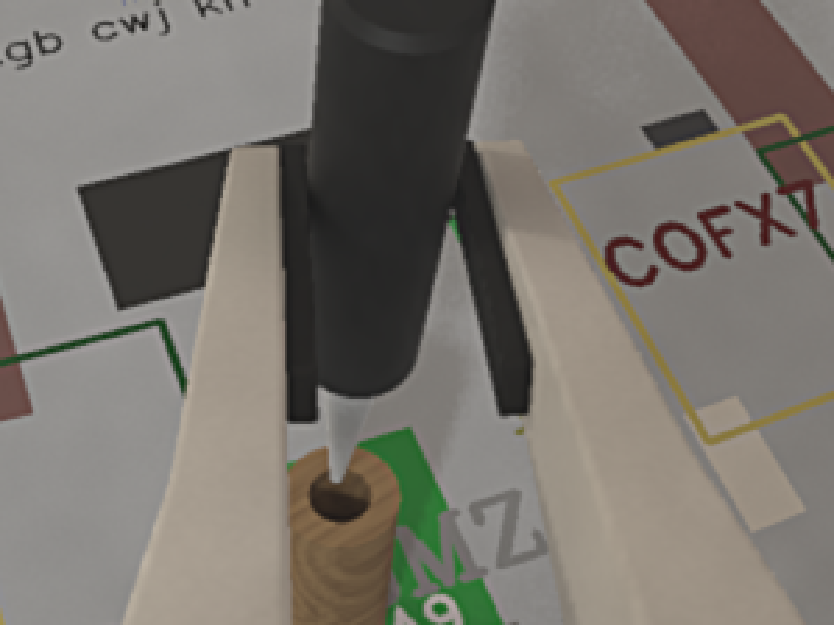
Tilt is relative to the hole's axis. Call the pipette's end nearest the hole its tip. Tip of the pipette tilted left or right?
Left

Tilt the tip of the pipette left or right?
Right

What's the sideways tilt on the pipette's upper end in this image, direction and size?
Right, 2°

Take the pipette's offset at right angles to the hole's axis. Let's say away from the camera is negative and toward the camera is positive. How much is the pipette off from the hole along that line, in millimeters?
+3.0 mm

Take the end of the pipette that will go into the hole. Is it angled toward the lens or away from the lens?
Away from the lens

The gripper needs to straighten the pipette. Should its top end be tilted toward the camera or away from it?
away

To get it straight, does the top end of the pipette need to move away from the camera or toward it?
Away
